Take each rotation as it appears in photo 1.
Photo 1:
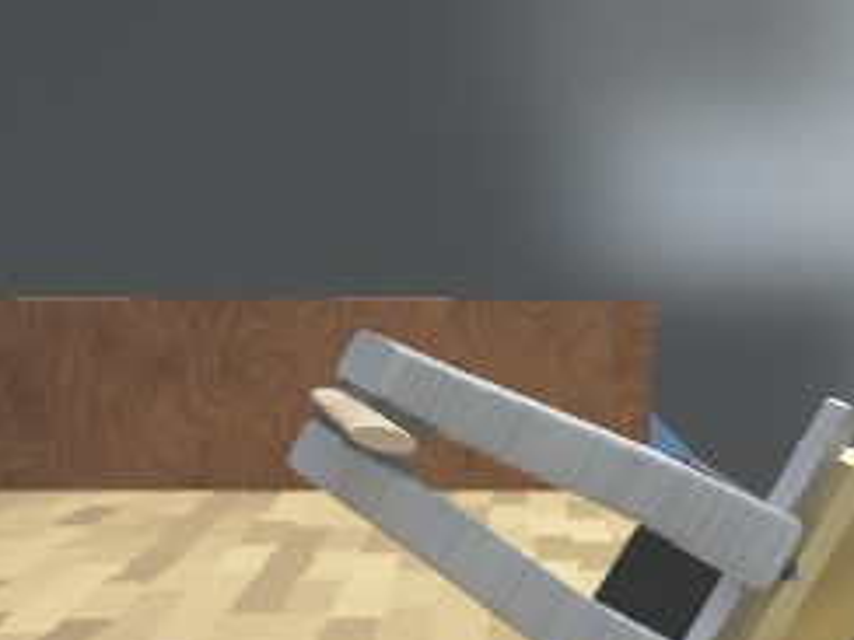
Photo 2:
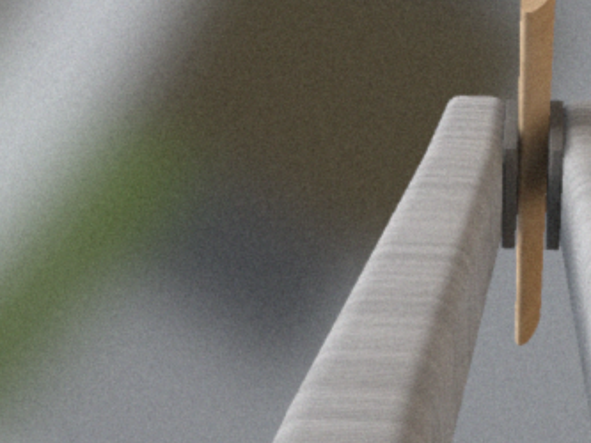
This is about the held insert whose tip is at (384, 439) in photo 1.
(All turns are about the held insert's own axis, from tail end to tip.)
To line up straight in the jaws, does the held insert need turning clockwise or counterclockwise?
clockwise
